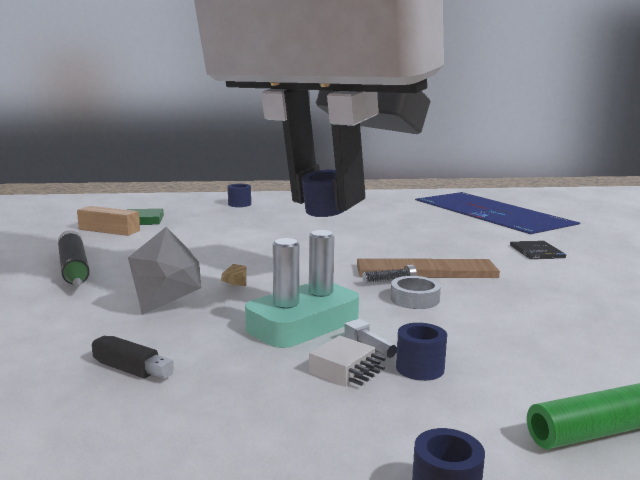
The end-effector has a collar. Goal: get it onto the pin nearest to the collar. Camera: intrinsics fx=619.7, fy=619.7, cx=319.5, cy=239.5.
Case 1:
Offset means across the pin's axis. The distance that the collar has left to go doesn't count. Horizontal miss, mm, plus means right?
2.6 mm
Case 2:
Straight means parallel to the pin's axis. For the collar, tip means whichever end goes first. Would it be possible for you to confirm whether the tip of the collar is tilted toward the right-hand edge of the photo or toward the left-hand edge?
It is tilted toward the right-hand edge.
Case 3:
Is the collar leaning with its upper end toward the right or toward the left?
Its upper end is leaning toward the left.
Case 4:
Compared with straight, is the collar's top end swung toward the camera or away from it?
The top end is swung toward the camera.
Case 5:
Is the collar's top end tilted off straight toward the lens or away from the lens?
Toward the lens, 7 degrees.
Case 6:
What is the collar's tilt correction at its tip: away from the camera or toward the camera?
The tip needs 7° toward the camera.
